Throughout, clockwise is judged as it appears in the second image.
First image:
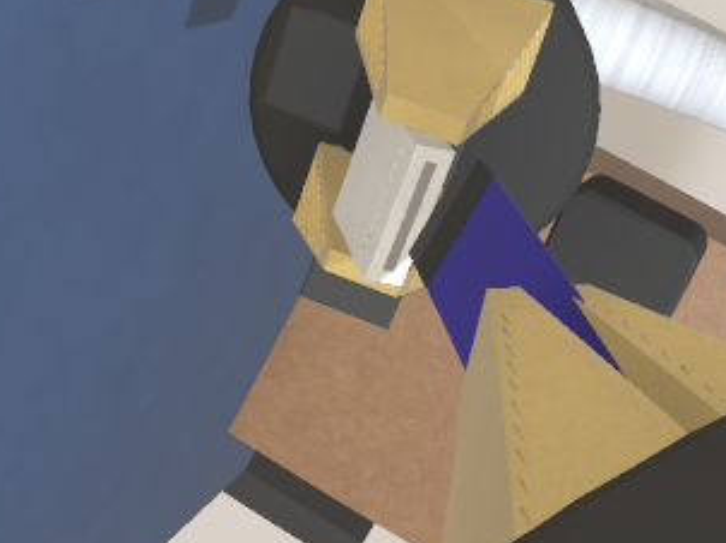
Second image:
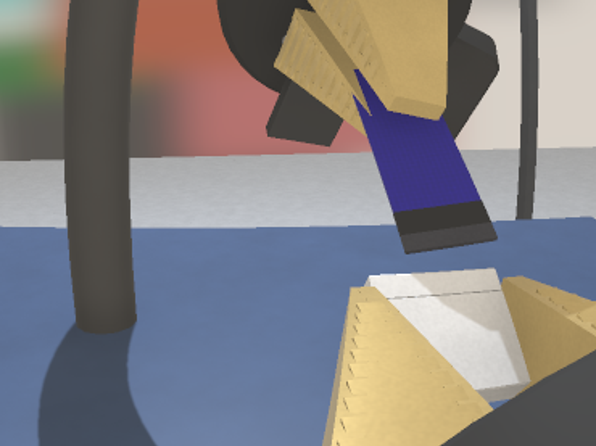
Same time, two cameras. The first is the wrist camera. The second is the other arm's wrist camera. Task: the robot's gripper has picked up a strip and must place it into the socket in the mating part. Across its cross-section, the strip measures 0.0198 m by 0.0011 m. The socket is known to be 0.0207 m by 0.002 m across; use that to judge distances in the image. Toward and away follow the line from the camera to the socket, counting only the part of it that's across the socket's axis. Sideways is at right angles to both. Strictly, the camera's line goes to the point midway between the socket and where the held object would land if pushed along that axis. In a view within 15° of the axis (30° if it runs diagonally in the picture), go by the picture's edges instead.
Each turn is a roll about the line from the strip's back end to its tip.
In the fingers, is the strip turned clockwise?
no

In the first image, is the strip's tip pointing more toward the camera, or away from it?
away

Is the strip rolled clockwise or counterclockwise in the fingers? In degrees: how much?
21° counterclockwise
